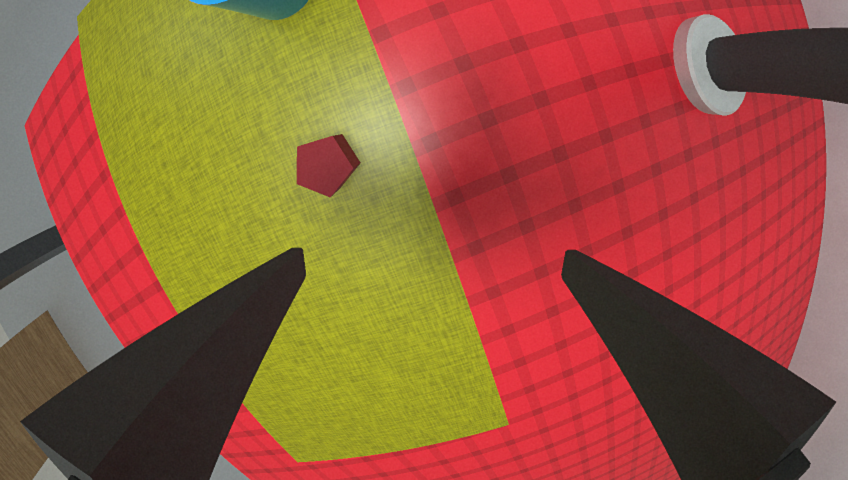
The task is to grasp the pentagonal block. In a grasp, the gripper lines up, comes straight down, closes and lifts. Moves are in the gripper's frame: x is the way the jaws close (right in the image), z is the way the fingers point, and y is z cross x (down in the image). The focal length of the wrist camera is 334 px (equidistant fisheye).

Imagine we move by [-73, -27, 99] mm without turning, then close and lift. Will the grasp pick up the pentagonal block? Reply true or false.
true

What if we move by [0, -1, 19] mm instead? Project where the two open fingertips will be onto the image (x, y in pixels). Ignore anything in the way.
[317, 242] and [548, 244]

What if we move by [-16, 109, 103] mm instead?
[342, 331] and [471, 332]
